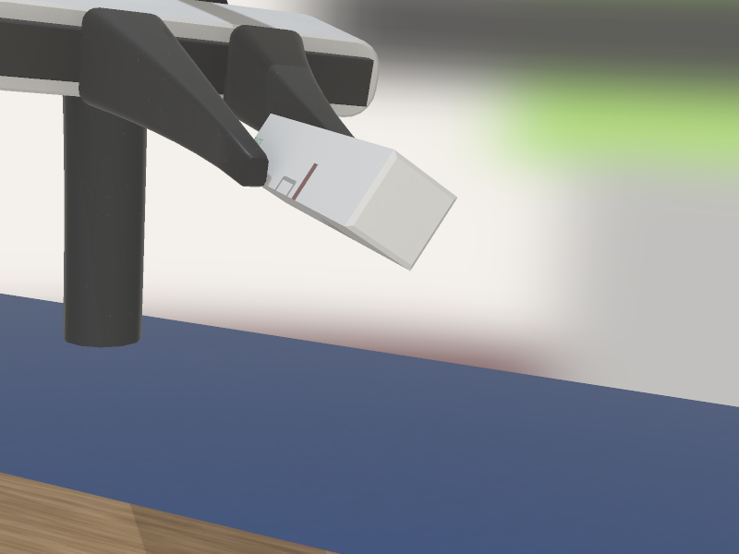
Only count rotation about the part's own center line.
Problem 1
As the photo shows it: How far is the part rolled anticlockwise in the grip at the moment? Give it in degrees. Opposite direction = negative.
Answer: -30
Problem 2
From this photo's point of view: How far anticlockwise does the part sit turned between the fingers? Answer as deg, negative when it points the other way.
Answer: -30
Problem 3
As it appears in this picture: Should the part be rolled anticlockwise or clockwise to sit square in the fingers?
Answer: anticlockwise
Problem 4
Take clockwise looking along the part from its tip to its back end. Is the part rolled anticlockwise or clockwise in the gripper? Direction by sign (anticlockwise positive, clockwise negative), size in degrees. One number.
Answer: -30
